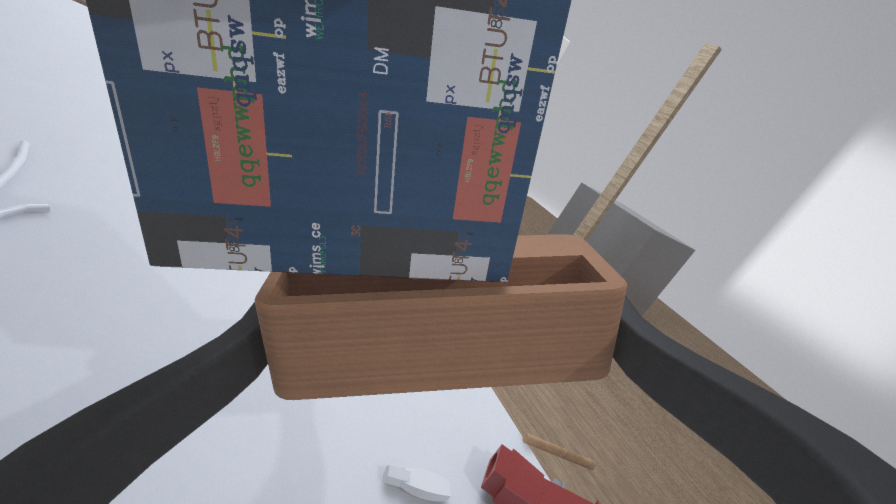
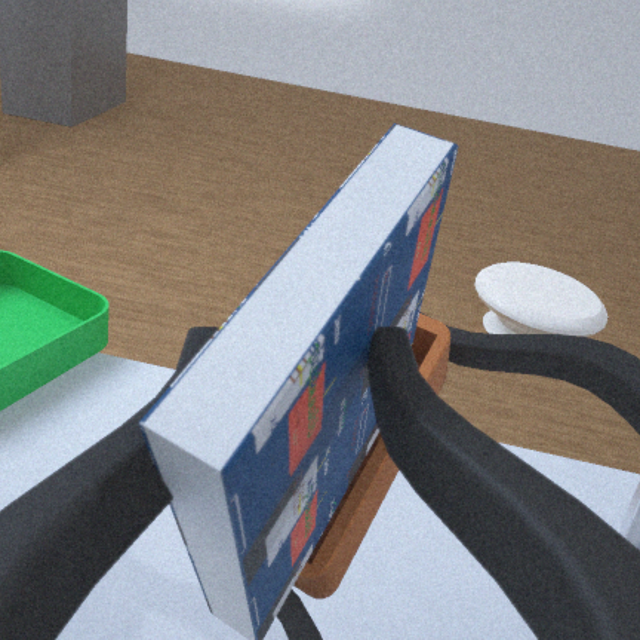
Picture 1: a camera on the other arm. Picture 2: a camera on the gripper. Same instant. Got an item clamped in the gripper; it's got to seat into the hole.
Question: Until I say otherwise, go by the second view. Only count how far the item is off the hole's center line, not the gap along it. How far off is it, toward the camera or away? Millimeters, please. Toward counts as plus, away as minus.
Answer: +20 mm
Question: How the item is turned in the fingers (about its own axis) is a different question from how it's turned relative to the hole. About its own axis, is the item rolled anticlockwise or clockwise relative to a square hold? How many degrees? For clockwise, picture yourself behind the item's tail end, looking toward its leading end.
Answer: 31 degrees clockwise
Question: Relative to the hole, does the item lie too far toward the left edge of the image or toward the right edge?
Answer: It lies too far toward the left edge.
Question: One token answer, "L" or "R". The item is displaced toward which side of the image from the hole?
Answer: L
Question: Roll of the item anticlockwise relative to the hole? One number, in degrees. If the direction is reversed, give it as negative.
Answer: 1
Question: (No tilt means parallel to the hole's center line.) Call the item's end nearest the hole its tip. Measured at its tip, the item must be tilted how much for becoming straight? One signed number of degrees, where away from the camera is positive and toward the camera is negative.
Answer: +2°
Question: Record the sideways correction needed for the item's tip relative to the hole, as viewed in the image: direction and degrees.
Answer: Right, 8°
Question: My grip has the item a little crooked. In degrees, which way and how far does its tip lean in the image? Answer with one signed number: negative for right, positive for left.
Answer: 8°
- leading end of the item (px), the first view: (343, 260)
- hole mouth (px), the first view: (441, 274)
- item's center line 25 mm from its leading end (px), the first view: (344, 170)
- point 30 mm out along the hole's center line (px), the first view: (440, 167)
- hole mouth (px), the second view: (357, 425)
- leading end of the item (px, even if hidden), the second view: (317, 490)
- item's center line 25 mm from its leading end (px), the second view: (319, 452)
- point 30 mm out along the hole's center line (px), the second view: (352, 381)
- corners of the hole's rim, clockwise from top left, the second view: (394, 316), (437, 334), (310, 564), (262, 534)
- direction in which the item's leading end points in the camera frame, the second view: [-0.02, 0.67, 0.74]
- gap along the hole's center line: 6 mm
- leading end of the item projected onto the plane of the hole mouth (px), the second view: (319, 496)
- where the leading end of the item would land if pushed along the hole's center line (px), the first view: (345, 279)
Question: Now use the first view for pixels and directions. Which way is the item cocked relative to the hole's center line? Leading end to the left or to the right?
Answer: left
